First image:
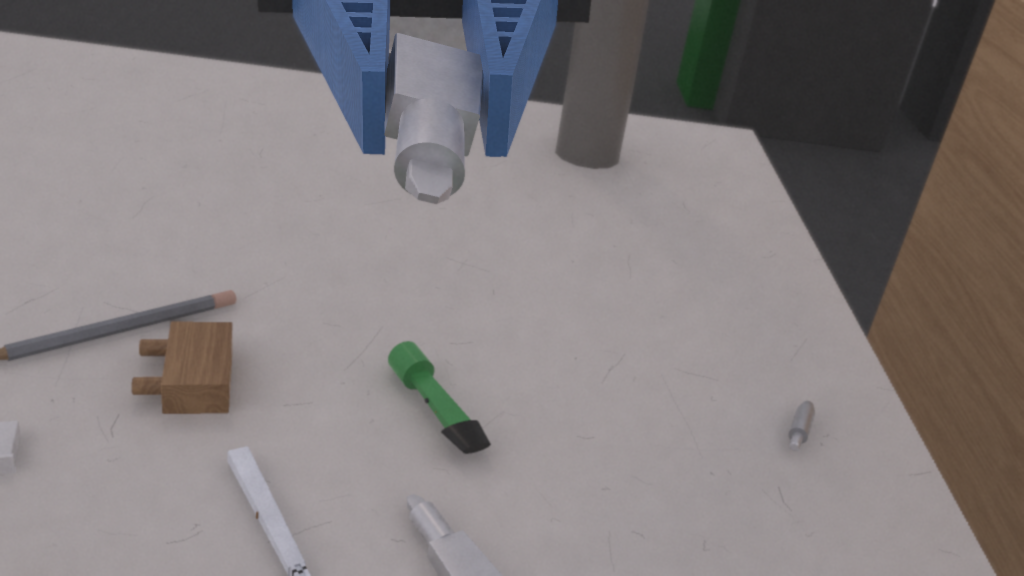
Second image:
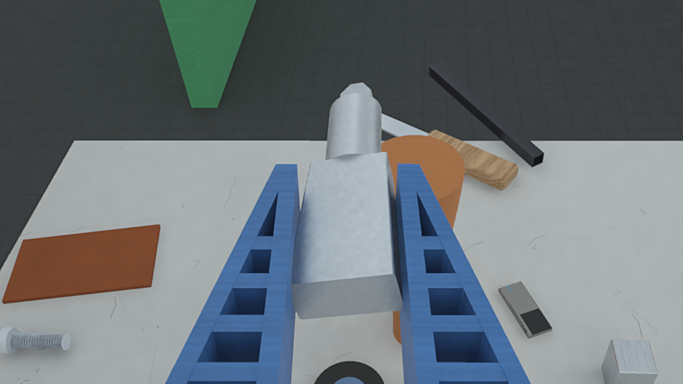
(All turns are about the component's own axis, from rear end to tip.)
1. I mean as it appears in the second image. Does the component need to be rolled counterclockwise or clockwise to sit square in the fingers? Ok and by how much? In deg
13° clockwise
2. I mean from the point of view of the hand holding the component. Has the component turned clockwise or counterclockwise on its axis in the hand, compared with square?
Counterclockwise
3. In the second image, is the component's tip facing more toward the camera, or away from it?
Away
